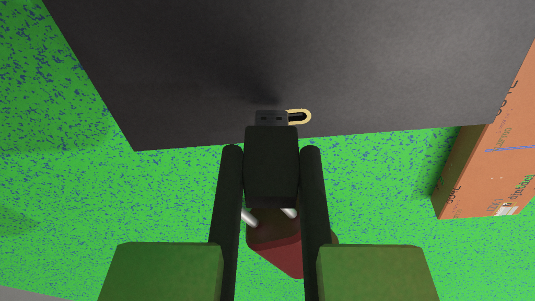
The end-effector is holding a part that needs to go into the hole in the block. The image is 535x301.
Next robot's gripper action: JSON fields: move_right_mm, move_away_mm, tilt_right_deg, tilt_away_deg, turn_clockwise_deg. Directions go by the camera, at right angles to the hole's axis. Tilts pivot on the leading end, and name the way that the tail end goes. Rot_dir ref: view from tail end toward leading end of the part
{"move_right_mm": 4.7, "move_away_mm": 3.9, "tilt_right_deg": 0, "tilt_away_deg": -2, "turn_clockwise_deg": -7}
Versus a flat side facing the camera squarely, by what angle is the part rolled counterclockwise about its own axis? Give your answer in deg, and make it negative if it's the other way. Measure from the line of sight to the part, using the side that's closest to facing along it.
0
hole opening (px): [290, 117]
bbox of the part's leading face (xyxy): [254, 109, 288, 116]
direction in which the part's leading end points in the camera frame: [0.00, -0.74, 0.67]
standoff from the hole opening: 2.8 mm
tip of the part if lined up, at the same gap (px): [290, 124]
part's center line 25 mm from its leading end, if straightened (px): [270, 195]
